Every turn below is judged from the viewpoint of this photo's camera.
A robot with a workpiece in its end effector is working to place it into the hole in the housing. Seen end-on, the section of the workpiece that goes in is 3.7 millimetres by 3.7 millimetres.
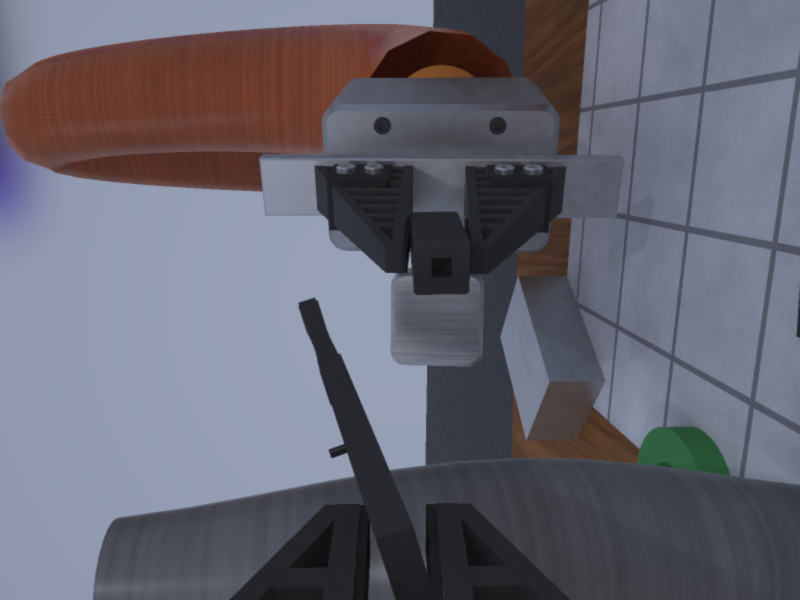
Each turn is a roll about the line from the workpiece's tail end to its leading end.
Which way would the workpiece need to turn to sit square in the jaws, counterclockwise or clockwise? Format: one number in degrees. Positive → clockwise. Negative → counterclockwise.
14
